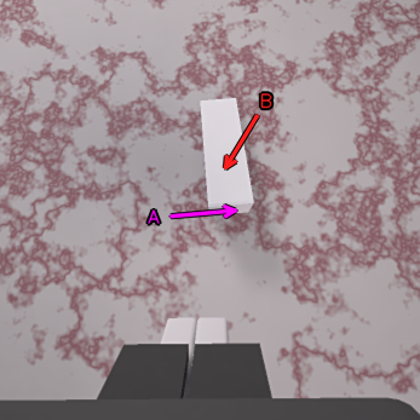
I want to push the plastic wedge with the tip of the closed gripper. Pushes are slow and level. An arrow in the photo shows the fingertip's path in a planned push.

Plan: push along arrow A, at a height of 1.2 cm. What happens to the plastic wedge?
It slides, and turns counterclockwise by about 40° (seen from above).
